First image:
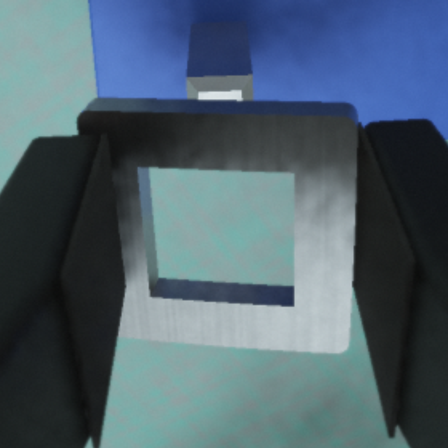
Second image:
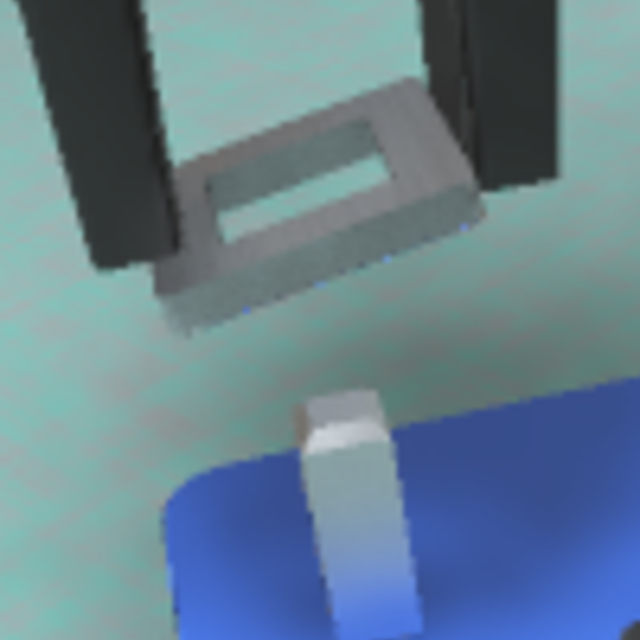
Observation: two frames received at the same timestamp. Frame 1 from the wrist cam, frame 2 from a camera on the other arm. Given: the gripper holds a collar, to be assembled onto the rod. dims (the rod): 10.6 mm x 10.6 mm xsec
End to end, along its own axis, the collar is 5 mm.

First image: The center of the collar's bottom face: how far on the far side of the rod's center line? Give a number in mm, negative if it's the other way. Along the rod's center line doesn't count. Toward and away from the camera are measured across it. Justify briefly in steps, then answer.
The first image: leading end at [224, 220], rod at [220, 111]
The second image: leading end at [309, 217], rod at [337, 409]
Let g be the gap along the axis, d the offset away from the first image's camera, and s the offset to the right in the first image
s ≈ 0.3 mm
In the first image it looks 14.3 mm out along the axis: 0.4 g + 0.92 d = 14.3
In the second image it looks 20.8 mm out along the axis: 0.86 g - 0.52 d + 0.02 s = 20.8
Solving: g = 26.6 mm, d = 4.0 mm
=> +4.0

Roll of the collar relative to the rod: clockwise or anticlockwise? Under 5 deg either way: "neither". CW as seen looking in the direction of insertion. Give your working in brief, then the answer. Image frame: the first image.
Across its leading end, its midline runs from [101, 213] to [355, 225]
Matched to the rod, that would run from [101, 212] to [355, 227]
So it's rolled about 1° anticlockwise
=> neither

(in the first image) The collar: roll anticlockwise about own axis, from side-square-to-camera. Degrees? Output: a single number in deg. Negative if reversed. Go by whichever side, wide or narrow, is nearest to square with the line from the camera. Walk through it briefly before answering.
Across its leading end, its midline runs from [101, 213] to [355, 225]
Square to the camera, that would run from [103, 177] to [346, 262]
So it's rolled about 19° anticlockwise
=> +19

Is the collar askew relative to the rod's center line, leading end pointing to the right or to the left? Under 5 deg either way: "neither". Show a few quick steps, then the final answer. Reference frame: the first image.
Leading end at [224, 220]
10 mm back along its center line: [210, 261]
If it were straight, that would be at [225, 264]
The difference has a component of 15.1 px to the left
At about 8.32 px/mm, that's 15.1 / 8.32 = 1.8 mm
Its back end leans asin(1.8 / 10) = 10° that way, so its leading end points to the right
=> right

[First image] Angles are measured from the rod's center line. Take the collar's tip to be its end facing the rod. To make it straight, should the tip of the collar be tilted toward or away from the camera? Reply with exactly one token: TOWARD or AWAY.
TOWARD

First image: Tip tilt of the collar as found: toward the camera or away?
As found, the tip is tilted 2° away from the camera.
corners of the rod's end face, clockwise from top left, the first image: [198, 92], [241, 90], [242, 130], [200, 132]
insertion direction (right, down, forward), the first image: [0.03, -0.37, 0.93]
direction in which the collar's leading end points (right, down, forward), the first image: [0.21, -0.34, 0.92]
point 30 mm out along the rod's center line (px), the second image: [299, 175]
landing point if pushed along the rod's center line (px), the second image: [343, 425]
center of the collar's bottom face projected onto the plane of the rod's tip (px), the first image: [222, 134]
